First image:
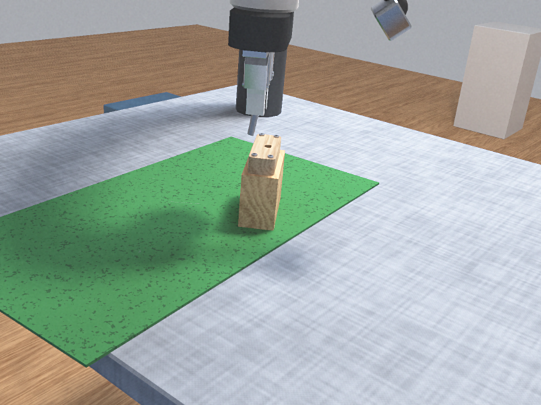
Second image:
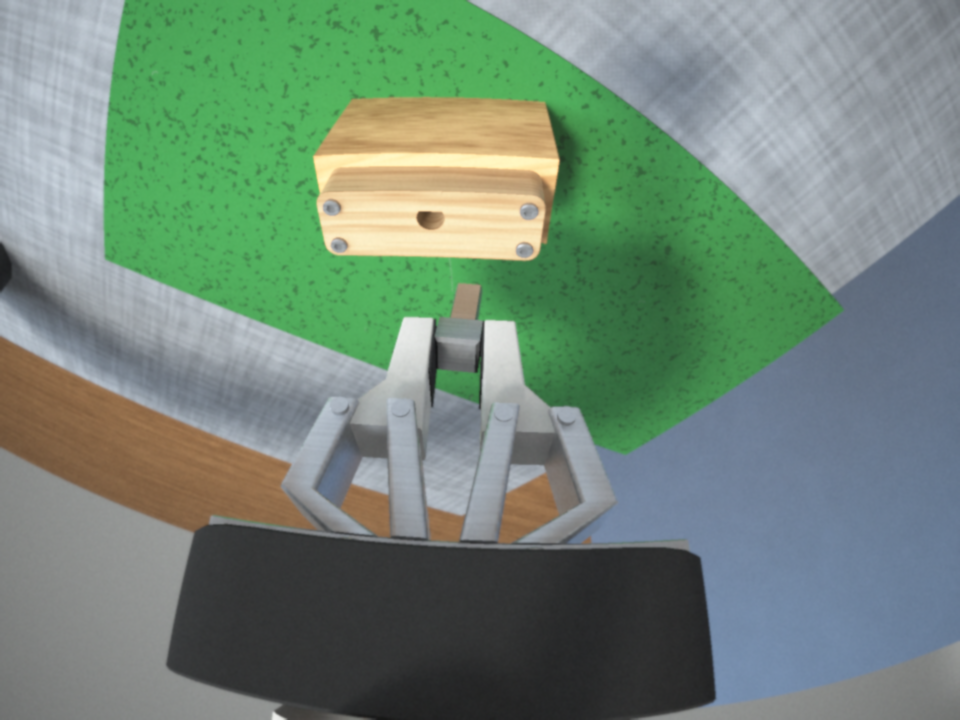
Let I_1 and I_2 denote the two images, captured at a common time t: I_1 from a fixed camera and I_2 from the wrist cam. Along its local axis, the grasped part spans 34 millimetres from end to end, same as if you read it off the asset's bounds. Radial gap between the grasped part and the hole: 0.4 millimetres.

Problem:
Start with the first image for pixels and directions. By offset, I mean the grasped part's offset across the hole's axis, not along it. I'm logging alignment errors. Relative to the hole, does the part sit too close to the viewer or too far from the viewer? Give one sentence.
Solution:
It sits too close to the viewer.

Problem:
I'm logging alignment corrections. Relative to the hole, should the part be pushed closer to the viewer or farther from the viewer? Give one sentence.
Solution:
It should be pushed farther from the viewer.

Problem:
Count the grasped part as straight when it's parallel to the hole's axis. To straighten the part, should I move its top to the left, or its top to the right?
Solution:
Top to the left

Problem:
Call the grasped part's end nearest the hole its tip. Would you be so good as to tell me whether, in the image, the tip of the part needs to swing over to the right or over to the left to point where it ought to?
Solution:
It needs to swing 9° over to the right.

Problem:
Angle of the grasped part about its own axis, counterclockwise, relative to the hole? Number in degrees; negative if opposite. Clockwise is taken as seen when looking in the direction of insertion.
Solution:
0

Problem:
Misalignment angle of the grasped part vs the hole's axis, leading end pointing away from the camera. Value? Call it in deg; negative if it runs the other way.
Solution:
-3

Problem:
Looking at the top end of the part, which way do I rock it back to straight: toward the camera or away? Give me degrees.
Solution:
Toward the camera, 3°
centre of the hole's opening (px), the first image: (268, 146)
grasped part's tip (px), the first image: (251, 134)
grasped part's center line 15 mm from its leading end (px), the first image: (254, 120)
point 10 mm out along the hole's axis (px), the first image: (269, 137)
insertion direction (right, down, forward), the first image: [-0.08, 0.91, 0.41]
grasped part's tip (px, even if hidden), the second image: (469, 289)
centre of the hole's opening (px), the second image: (430, 218)
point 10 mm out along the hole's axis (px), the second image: (427, 235)
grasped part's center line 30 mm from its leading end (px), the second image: (458, 348)
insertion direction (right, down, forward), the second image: [0.03, -0.78, 0.63]
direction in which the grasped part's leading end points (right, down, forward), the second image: [0.09, -0.67, 0.73]
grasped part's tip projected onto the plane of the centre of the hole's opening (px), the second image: (471, 260)
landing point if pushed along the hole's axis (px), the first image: (250, 148)

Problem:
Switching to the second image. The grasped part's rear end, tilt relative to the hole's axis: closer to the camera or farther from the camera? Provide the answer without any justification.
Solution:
closer

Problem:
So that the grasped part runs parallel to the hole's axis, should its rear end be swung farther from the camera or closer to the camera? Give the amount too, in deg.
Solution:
farther, 8°
